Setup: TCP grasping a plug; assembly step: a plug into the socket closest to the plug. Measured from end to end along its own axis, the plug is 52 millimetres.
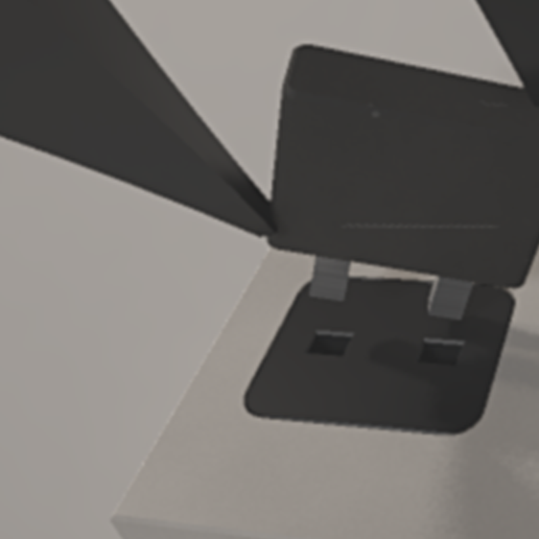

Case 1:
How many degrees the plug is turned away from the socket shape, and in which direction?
12° counterclockwise
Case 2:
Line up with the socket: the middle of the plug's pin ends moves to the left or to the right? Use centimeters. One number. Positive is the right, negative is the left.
-0.30
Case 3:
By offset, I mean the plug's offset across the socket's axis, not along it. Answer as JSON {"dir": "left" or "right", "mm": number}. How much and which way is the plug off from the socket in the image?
{"dir": "right", "mm": 3.0}
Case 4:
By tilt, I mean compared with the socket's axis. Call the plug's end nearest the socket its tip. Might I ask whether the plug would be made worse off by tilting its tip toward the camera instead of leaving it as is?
No
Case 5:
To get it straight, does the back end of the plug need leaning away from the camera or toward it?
Away from the camera
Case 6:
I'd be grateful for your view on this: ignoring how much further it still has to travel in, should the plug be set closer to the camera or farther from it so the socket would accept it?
closer
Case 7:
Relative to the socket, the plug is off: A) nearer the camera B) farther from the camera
B
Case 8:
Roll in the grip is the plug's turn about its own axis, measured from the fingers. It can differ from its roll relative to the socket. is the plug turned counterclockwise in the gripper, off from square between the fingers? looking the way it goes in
no
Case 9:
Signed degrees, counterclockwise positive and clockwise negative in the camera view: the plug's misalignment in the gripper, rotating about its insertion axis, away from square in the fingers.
-16°
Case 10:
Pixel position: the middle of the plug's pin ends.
(386, 301)
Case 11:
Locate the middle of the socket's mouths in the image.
(383, 347)
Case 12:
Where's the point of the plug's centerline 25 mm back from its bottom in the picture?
(408, 212)
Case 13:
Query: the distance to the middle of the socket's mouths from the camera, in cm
19.0 cm
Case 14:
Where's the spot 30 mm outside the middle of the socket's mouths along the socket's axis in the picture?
(347, 227)
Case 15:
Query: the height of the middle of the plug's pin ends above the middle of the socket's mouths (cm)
0.67 cm
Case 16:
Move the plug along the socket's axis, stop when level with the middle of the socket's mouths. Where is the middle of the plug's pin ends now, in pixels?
(393, 325)
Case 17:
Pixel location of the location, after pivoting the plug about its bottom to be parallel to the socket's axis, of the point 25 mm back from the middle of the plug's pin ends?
(356, 199)
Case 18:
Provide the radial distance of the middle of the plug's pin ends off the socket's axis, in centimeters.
0.56 cm
